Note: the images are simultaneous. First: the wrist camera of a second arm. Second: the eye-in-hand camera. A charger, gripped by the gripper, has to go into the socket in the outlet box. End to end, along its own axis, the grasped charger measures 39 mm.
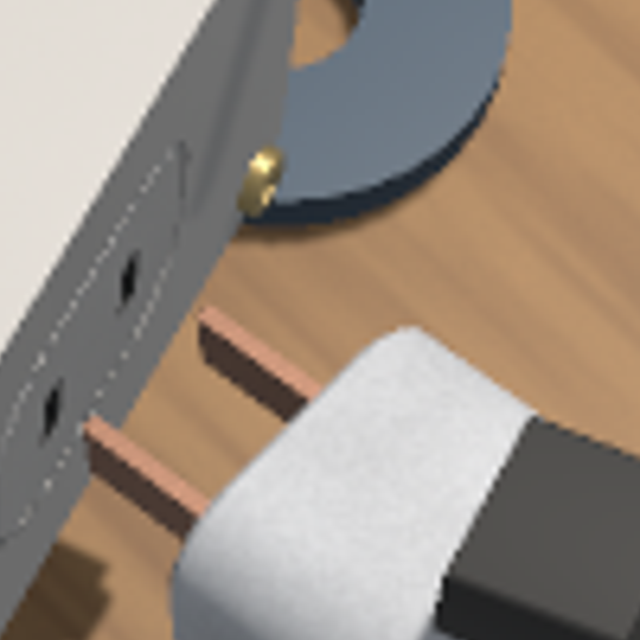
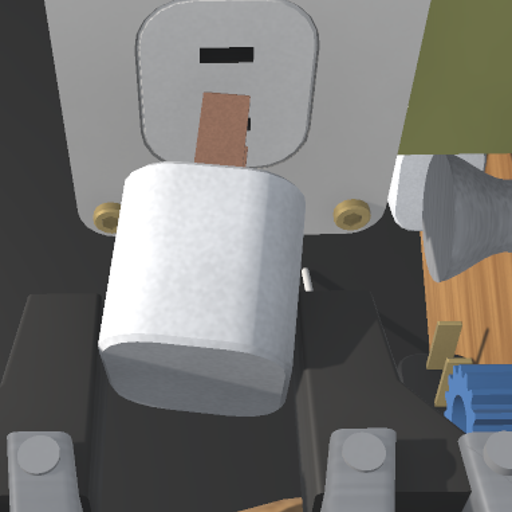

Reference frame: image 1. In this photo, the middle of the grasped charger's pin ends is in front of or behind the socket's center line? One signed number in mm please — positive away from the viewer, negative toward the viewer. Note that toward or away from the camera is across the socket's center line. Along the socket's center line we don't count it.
0
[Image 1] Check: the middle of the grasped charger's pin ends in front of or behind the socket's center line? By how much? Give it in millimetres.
0 mm
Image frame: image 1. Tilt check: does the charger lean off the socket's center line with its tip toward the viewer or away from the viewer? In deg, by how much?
13° away
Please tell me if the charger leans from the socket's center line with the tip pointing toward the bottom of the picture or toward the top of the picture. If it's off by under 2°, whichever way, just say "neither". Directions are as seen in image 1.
up
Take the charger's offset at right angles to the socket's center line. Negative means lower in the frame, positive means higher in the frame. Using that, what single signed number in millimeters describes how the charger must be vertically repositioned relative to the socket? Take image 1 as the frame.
+1 mm
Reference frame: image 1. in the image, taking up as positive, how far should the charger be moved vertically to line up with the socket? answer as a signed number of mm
+1 mm
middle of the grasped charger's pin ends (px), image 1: [145, 384]
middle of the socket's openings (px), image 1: [90, 345]
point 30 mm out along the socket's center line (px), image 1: [446, 515]
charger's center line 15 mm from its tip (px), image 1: [294, 496]
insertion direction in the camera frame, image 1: [-0.89, -0.43, 0.17]
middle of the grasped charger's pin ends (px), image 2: [226, 121]
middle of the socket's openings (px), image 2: [226, 91]
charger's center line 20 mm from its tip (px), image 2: [211, 249]
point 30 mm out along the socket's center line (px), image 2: [232, 251]
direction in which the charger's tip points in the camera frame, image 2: [0.12, -0.92, 0.37]
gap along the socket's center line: 5 mm
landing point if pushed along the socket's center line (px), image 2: [225, 96]
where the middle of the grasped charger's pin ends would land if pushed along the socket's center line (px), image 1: [84, 355]
